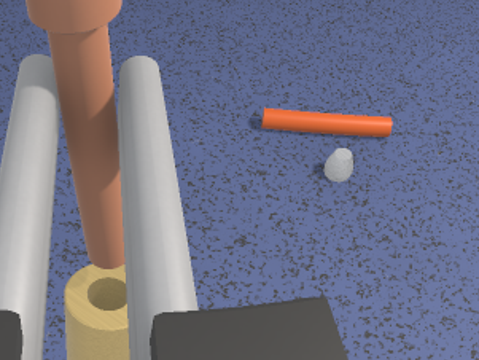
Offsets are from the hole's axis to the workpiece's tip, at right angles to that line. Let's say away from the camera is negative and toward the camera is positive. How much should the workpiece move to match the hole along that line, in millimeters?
+5.2 mm
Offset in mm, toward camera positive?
-5.2 mm
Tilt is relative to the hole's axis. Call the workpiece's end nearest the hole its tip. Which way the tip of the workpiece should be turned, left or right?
It should be turned to the left.
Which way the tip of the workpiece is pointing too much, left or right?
It points too much to the right.
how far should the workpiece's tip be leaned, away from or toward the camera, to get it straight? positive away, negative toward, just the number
-4°
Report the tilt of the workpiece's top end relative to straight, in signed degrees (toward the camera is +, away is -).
+4°
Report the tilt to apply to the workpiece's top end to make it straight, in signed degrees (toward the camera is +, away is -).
-4°
